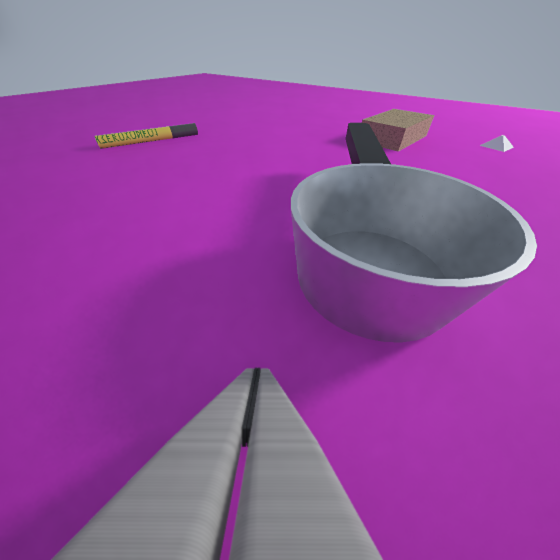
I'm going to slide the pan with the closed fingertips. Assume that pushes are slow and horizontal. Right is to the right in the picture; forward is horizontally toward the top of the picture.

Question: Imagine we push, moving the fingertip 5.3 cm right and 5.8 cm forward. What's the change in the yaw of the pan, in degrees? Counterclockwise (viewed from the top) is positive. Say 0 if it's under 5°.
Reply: 0

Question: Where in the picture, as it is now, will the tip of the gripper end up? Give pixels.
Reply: (349, 278)

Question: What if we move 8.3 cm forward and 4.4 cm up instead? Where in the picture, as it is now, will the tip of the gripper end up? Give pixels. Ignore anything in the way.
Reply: (262, 190)

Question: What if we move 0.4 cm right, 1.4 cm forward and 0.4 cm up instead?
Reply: (267, 340)
